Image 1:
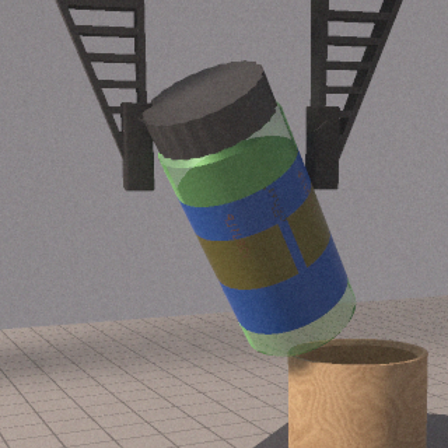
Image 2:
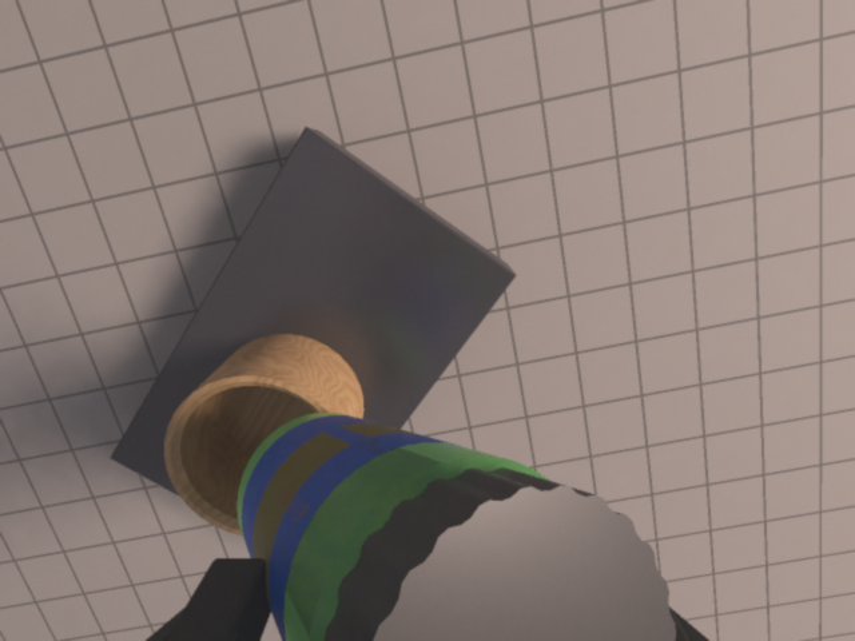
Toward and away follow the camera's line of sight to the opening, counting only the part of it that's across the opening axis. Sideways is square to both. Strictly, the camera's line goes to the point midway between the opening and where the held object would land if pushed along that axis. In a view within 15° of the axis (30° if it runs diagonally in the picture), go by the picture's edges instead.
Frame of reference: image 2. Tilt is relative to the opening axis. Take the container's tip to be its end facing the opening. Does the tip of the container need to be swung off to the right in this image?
Yes.
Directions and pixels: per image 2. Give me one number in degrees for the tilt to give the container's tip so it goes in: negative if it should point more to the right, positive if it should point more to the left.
-14°
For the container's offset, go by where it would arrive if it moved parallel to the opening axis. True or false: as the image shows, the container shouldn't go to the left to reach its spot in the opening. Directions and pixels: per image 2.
False
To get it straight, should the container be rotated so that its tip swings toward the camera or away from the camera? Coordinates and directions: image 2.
Toward the camera
